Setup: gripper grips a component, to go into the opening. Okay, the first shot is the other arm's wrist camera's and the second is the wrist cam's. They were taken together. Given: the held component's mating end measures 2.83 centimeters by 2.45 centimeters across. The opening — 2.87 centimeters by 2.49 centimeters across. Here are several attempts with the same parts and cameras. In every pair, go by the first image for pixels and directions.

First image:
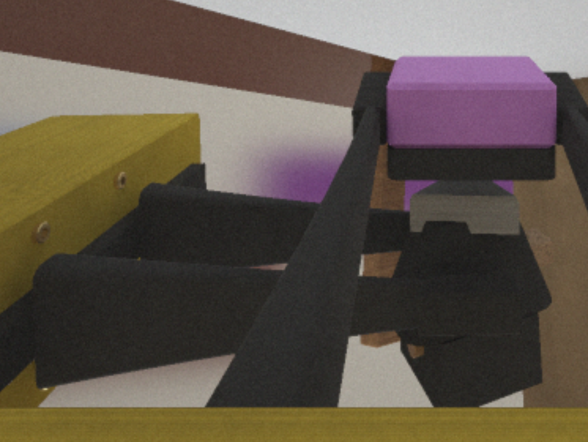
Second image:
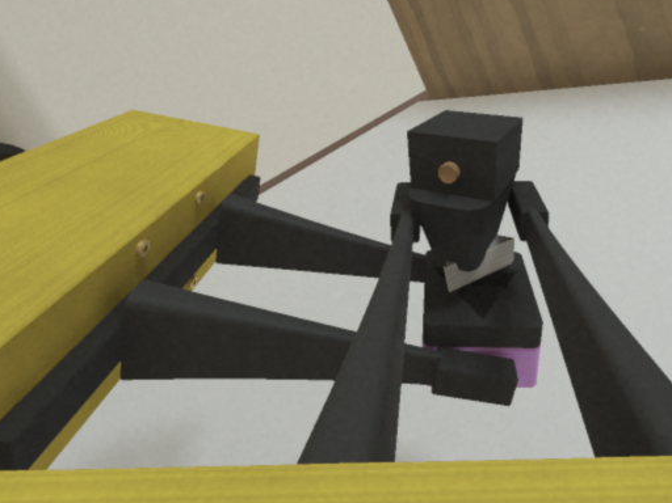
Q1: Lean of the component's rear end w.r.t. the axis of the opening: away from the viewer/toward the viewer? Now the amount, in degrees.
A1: 2 degrees toward
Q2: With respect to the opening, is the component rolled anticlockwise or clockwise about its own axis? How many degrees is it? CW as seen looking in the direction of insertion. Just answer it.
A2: 24 degrees clockwise
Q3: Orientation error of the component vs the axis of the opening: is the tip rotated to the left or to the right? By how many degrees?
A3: 1 degree left

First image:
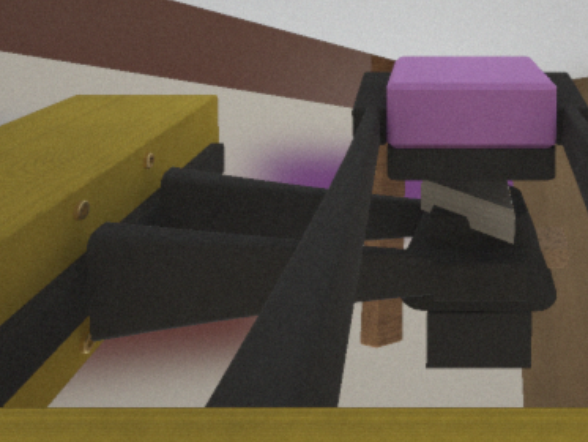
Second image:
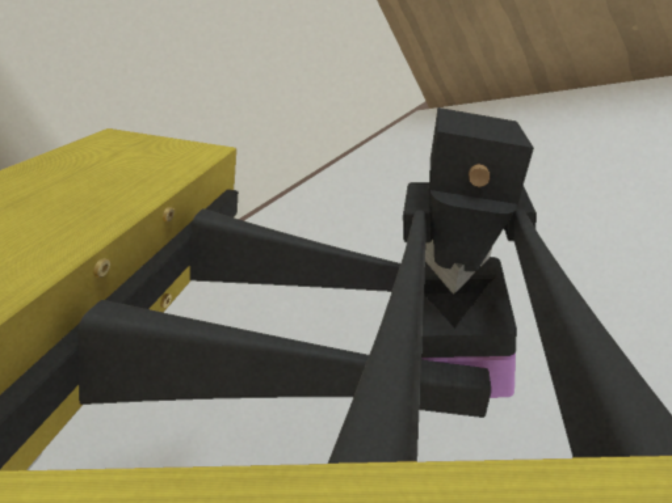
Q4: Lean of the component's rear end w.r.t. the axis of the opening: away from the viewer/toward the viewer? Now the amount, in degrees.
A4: 11 degrees away
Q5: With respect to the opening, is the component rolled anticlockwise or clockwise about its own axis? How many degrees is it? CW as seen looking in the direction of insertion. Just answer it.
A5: 0 degrees
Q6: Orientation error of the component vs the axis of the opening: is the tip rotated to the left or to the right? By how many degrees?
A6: 1 degree right

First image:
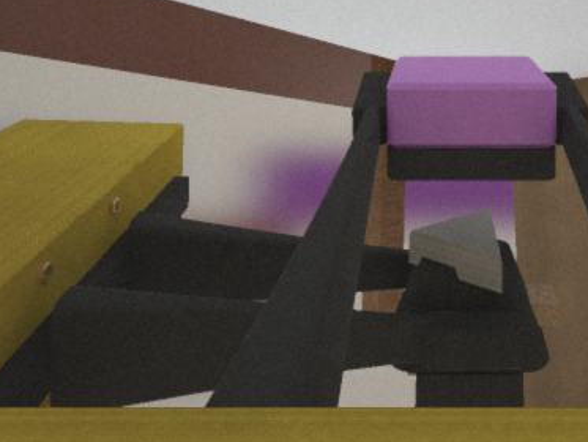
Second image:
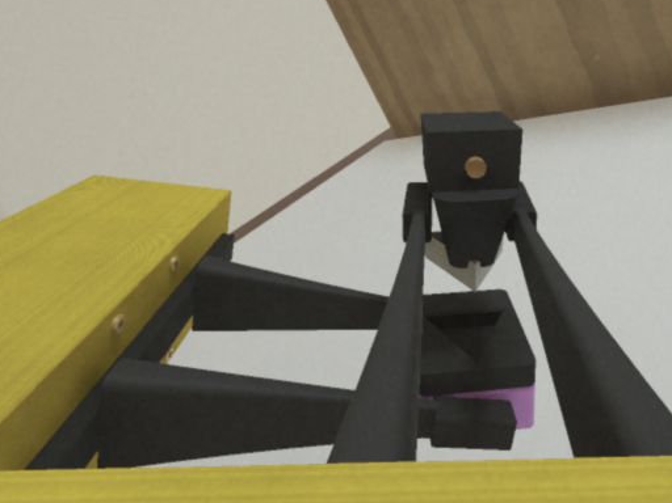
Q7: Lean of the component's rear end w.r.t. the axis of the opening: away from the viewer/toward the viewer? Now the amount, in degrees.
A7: 0 degrees
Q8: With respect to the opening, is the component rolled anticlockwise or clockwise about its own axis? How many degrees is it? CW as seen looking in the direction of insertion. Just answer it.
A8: 0 degrees
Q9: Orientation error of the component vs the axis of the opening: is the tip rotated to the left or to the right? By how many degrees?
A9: 0 degrees

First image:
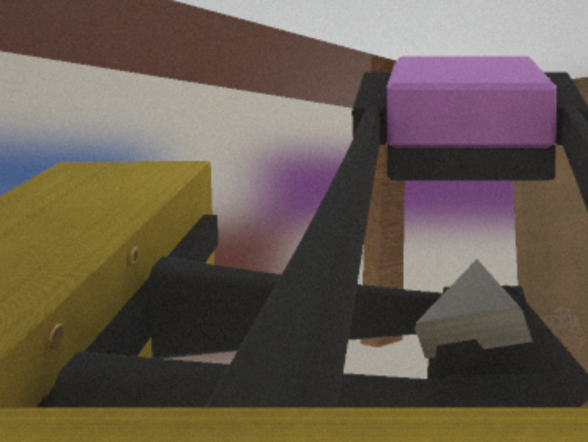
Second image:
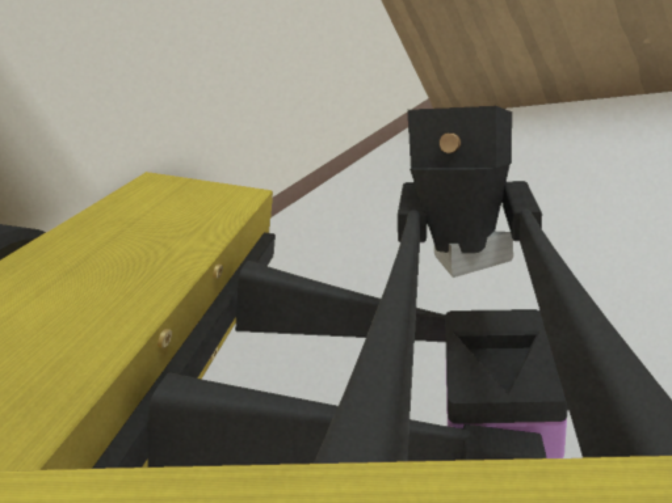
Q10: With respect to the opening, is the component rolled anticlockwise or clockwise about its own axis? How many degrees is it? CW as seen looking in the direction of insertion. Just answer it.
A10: 18 degrees clockwise
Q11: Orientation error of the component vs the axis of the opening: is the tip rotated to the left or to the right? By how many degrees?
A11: 18 degrees left

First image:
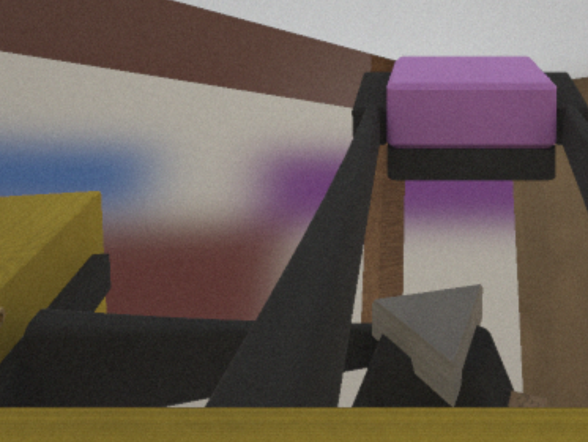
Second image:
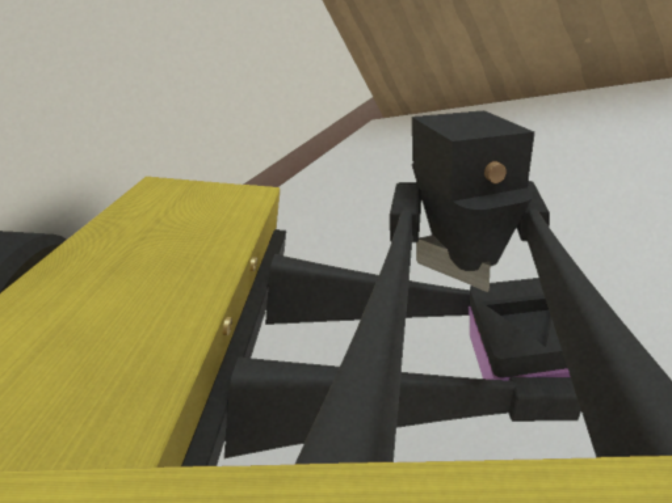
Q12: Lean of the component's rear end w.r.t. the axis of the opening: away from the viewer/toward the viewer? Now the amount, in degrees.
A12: 2 degrees away
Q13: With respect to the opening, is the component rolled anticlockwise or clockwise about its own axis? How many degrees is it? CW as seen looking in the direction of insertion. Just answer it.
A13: 17 degrees anticlockwise
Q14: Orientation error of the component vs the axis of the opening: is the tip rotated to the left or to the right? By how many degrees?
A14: 0 degrees
